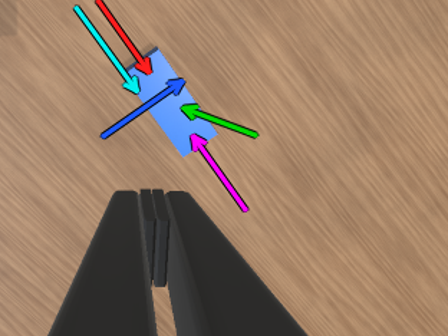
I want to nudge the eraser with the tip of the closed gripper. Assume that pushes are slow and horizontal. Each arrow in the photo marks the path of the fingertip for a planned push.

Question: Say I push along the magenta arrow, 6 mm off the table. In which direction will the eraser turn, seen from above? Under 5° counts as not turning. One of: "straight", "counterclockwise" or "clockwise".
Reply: straight
